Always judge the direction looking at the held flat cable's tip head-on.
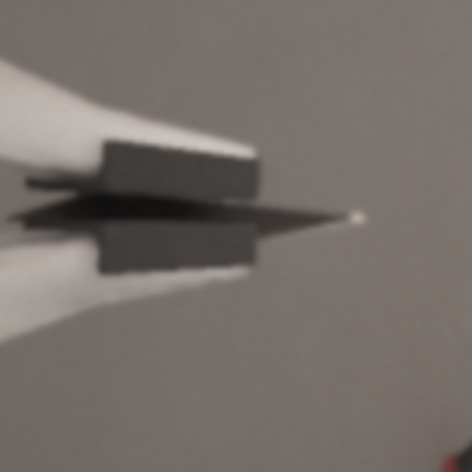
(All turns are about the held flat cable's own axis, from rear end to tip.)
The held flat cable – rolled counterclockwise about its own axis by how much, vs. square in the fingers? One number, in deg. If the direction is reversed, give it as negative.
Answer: -13
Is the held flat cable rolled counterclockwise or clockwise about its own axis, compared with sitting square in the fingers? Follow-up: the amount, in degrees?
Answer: 13 degrees clockwise
